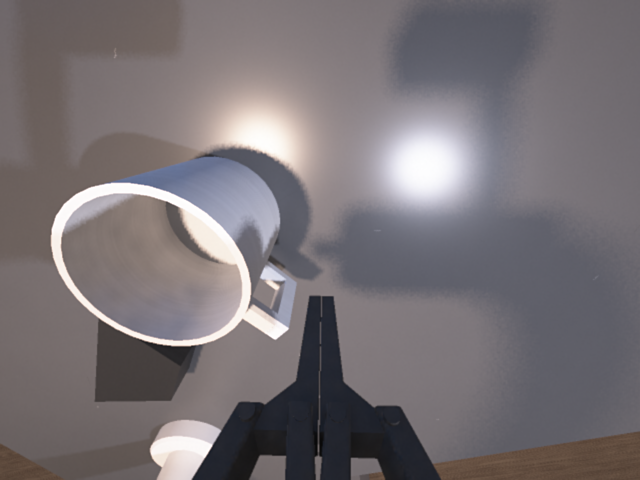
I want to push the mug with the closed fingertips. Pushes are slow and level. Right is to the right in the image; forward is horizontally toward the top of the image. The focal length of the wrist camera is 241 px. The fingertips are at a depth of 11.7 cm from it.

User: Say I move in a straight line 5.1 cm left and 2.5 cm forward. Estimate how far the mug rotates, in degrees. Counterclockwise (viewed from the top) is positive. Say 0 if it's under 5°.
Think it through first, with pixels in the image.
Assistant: The push goes from (321, 308) to (207, 263).
In the image, it goes mostly left.
The center of mass is at (210, 241). Projected to the push's height, it's at (173, 279).
The push's line passes above the center of mass.
Pushing left, above the center of mass, turns it counterclockwise.
Answer: 17

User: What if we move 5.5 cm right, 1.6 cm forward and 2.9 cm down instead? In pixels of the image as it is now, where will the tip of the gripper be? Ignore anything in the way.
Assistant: (419, 251)

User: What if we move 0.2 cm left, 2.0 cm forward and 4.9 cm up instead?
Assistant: (310, 378)

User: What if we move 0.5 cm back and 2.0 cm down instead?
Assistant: (321, 290)
